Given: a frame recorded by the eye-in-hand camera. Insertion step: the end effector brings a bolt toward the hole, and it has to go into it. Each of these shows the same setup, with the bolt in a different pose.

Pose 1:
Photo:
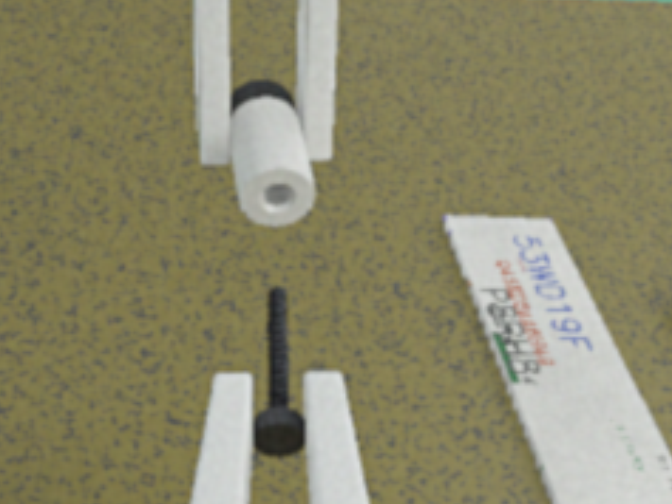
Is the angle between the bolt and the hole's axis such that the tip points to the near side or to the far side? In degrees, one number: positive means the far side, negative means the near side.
1
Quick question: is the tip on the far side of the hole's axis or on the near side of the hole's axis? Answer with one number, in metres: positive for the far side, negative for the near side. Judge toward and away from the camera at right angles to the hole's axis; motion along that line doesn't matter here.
0.0011
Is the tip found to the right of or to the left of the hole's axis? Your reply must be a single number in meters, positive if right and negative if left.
-0.0028
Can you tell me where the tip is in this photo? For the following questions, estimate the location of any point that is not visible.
[277, 293]
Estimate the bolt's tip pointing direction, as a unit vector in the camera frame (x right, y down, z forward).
[-0.03, -0.73, 0.68]

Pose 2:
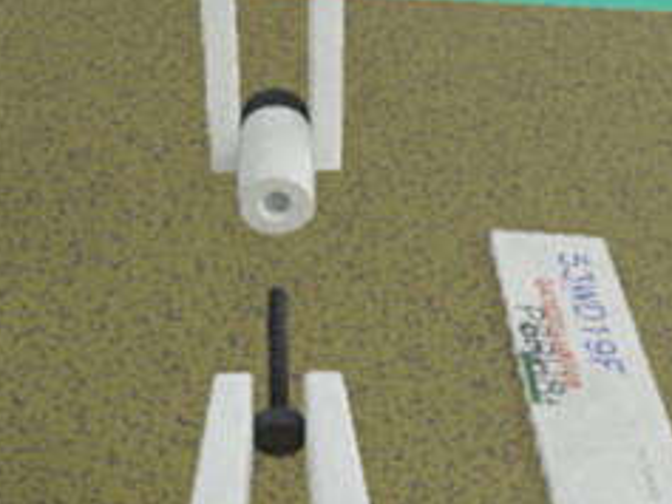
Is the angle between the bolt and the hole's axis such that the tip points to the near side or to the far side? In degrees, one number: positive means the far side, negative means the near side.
0
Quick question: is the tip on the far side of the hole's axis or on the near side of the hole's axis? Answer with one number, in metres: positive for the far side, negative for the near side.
0.0000
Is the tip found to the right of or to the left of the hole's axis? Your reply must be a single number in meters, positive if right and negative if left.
0.0000
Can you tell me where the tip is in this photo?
[277, 293]
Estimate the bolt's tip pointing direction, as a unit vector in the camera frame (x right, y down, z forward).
[-0.03, -0.73, 0.68]

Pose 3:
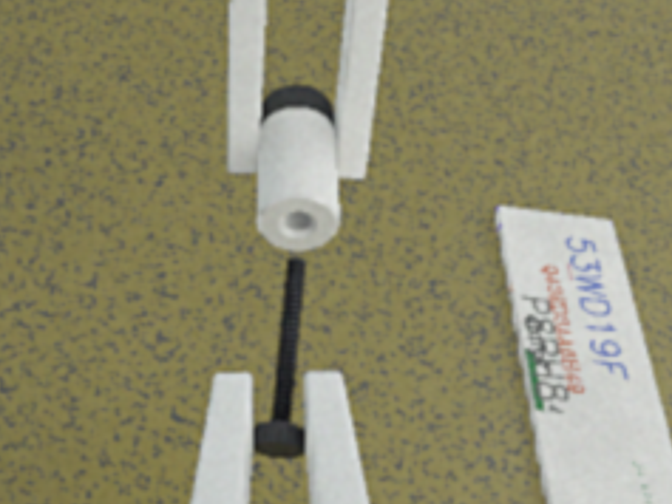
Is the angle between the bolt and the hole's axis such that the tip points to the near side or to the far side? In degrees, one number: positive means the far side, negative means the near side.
-13
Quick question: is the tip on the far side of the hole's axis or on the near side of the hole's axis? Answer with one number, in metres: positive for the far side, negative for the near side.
-0.0038
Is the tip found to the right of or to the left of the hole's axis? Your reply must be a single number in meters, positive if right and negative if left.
-0.0002
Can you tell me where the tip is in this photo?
[296, 261]
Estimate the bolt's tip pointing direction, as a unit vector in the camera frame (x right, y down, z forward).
[0.08, -0.92, 0.37]

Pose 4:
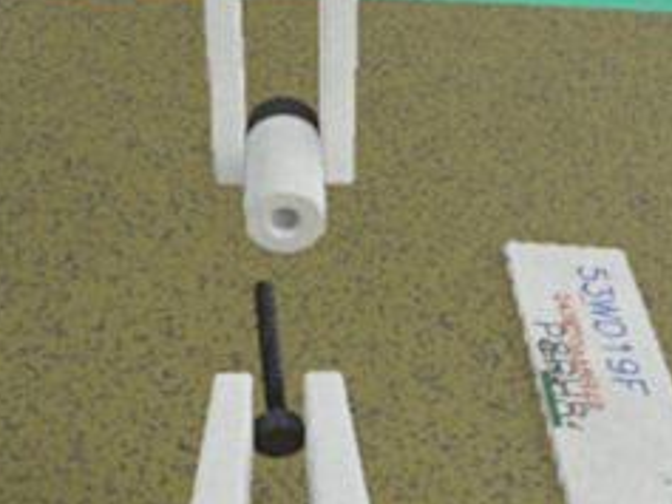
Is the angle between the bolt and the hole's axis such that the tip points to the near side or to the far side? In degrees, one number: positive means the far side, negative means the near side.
-4
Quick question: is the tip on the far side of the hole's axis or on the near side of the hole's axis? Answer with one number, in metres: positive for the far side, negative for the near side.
0.0037
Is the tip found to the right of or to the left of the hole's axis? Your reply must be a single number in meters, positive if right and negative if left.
-0.0032
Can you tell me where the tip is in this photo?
[263, 286]
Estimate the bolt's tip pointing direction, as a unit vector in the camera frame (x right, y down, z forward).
[-0.11, -0.77, 0.62]

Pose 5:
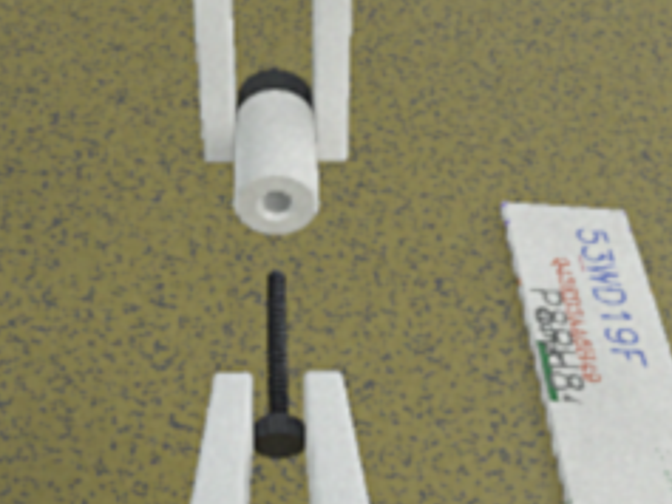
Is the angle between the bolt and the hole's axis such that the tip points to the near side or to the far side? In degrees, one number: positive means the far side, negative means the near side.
-5
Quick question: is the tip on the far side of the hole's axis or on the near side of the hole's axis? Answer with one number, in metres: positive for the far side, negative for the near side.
0.0057
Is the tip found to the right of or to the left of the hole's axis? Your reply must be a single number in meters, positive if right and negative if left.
-0.0002
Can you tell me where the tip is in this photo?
[276, 276]
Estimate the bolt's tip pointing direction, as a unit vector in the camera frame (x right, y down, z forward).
[-0.03, -0.84, 0.55]

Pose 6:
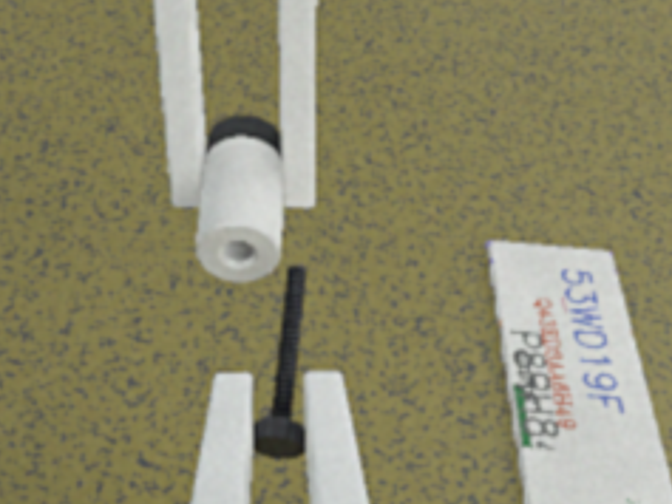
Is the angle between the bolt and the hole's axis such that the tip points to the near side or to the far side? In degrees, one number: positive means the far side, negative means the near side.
-11
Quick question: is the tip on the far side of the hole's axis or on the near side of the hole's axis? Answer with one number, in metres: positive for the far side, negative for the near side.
-0.0007
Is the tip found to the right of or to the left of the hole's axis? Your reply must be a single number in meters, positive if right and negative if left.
0.0084
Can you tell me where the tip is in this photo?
[297, 269]
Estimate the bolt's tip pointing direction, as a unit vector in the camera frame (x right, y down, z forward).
[0.08, -0.88, 0.47]

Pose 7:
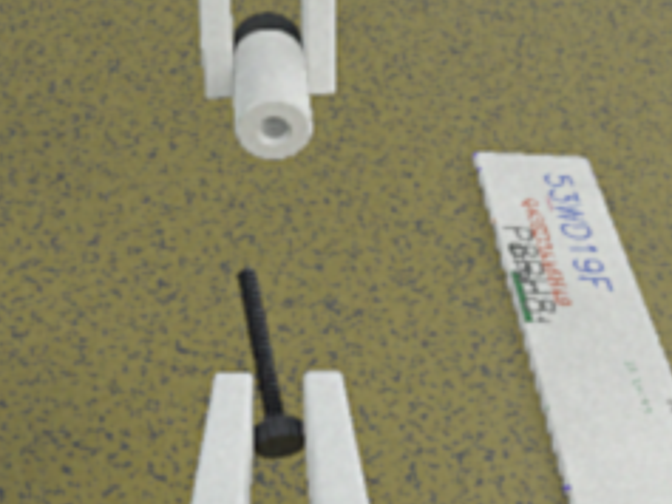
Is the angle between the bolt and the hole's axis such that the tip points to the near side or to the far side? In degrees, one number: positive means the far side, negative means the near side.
-10
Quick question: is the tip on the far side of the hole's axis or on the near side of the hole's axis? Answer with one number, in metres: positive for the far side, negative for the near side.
0.0010
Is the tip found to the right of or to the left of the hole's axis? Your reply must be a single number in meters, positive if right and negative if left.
-0.0054
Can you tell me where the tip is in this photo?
[246, 273]
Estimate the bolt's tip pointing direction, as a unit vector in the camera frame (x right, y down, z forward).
[-0.19, -0.85, 0.49]
